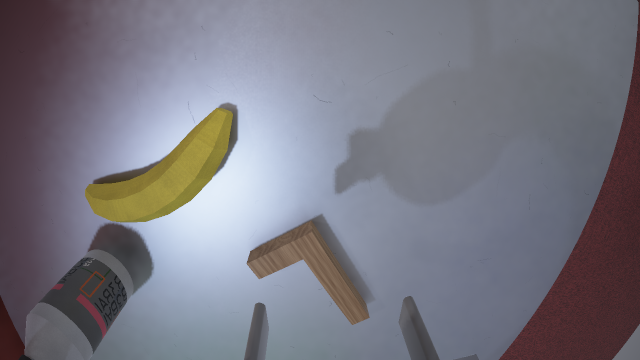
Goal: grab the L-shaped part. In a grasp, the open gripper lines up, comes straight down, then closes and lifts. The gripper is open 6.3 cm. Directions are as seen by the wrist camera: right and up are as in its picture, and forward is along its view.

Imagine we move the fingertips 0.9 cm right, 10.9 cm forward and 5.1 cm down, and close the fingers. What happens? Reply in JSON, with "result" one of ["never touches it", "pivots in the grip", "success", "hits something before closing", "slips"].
{"result": "success"}
